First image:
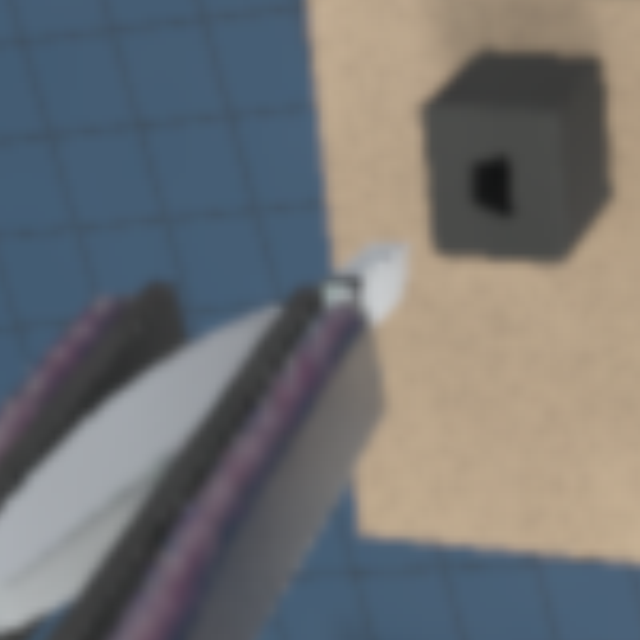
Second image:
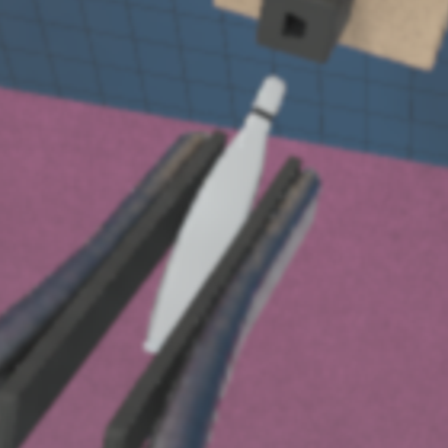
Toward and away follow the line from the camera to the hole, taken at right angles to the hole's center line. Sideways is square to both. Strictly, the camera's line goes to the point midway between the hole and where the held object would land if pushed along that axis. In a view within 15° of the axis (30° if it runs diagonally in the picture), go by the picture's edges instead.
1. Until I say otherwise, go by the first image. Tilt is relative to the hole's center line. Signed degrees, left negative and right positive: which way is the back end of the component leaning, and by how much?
-7°
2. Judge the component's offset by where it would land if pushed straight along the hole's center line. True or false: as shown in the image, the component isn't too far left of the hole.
False
